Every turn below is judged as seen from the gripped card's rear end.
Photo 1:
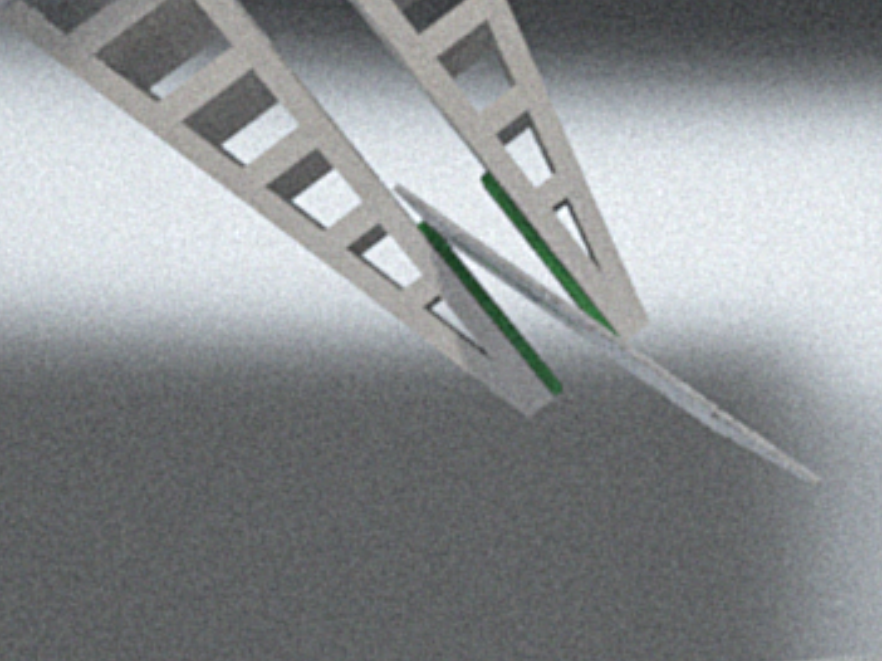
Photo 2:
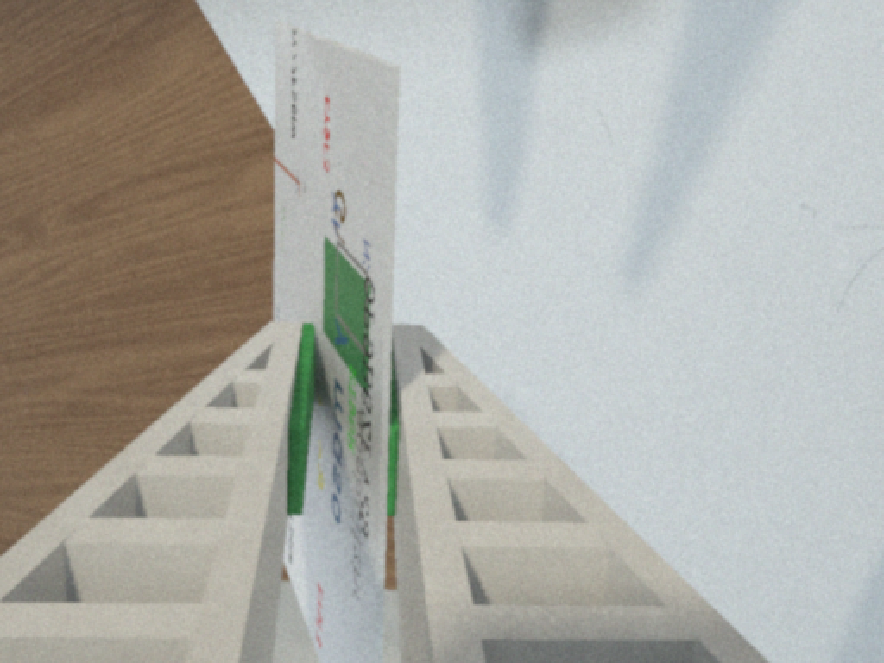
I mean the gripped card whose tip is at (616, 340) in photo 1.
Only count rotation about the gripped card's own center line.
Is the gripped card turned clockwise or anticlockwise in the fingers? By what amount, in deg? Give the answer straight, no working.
17.0 degrees clockwise
